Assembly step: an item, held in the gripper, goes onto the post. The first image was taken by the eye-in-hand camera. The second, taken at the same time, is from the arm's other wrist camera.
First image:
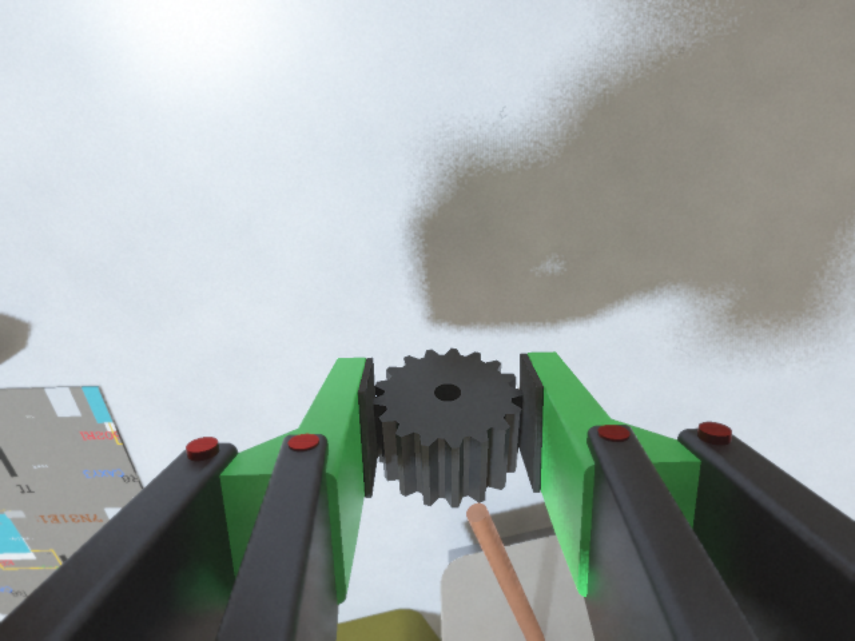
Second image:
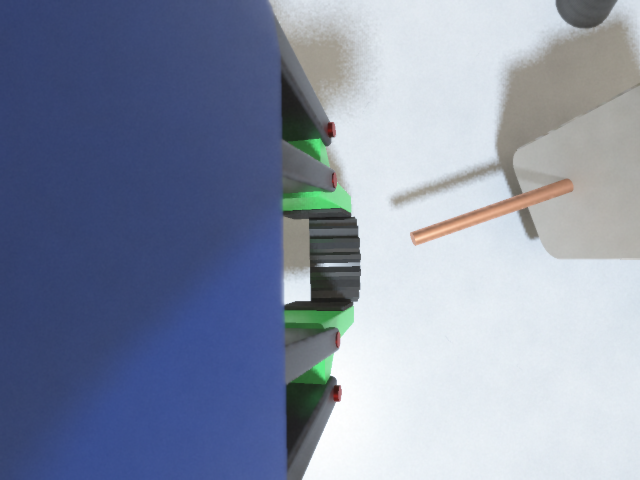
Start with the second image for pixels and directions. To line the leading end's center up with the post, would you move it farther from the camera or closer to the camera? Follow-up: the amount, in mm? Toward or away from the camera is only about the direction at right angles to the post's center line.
Closer, 0.1 mm
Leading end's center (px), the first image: (448, 450)
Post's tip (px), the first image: (476, 512)
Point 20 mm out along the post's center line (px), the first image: (453, 461)
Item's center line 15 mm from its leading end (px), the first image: (447, 402)
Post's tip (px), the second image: (412, 239)
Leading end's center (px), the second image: (355, 258)
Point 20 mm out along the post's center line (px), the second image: (365, 255)
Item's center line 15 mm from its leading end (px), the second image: (317, 259)
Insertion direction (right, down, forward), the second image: [0.95, -0.32, 0.04]
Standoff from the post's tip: 23.9 mm
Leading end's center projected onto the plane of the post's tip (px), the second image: (412, 239)
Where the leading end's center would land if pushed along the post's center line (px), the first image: (476, 512)
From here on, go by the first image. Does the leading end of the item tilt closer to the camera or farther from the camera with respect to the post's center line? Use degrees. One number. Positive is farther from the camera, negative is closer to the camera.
5
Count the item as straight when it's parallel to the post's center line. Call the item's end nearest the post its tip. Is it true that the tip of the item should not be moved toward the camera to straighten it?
No
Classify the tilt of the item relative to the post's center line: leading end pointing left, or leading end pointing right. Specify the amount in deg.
Left, 17 deg
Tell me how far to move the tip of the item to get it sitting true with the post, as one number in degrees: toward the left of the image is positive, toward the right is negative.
-17°
